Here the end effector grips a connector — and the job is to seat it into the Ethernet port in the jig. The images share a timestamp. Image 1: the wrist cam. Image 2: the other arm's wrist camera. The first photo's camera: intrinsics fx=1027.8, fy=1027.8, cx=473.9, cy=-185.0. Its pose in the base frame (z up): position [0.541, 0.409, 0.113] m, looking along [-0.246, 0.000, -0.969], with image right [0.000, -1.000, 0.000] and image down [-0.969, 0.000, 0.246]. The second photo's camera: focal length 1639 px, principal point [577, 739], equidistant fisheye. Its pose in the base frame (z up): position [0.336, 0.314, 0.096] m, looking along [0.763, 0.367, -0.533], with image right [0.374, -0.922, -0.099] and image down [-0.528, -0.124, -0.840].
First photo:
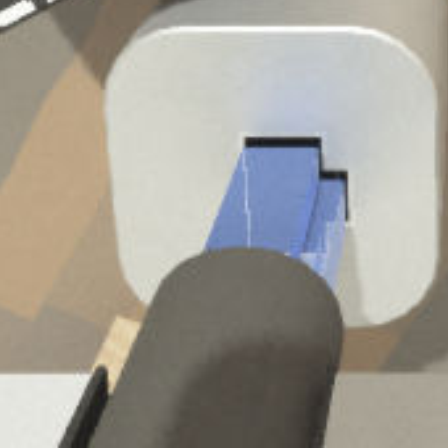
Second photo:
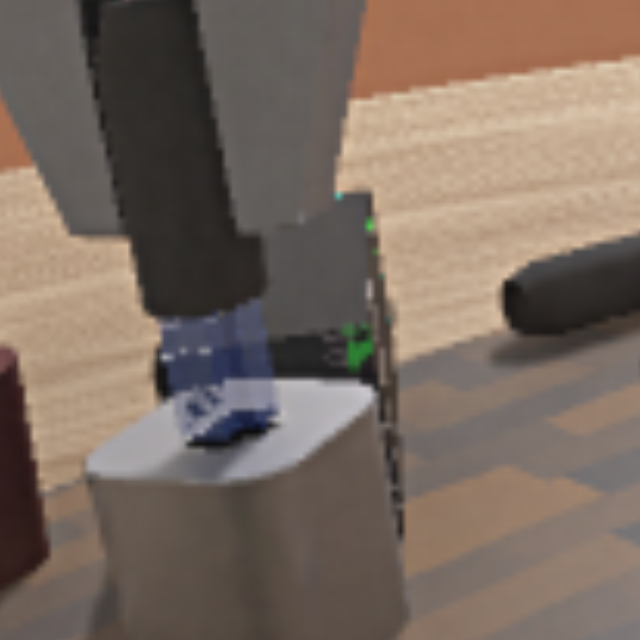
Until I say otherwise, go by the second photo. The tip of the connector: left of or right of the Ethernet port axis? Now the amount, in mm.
0.0 mm
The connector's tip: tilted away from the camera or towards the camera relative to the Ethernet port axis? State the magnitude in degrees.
0 deg
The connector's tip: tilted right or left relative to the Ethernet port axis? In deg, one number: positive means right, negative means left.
0
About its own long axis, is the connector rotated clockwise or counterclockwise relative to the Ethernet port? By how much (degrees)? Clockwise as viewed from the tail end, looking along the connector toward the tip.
0 deg
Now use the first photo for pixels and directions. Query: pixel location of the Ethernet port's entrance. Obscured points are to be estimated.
[285, 195]
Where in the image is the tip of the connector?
[283, 203]
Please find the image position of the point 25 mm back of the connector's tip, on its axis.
[216, 434]
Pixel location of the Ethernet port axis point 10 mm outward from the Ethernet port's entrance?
[263, 269]
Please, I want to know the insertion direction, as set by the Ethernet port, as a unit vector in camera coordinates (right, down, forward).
[0.00, -0.25, 0.97]
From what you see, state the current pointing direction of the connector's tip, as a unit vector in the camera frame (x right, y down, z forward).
[0.00, -0.25, 0.97]
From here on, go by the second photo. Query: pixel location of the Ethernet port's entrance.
[231, 429]
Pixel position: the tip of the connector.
[230, 419]
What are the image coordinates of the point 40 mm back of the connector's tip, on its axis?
[168, 91]
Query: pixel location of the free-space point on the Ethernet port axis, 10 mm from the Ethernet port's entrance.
[216, 351]
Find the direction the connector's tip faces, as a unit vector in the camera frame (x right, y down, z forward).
[0.10, 0.84, 0.53]
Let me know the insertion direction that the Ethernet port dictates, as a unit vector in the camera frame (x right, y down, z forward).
[0.10, 0.84, 0.53]
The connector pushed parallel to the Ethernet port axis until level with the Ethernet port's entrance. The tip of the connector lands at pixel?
[232, 429]
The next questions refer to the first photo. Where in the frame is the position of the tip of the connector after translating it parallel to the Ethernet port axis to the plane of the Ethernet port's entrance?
[286, 195]
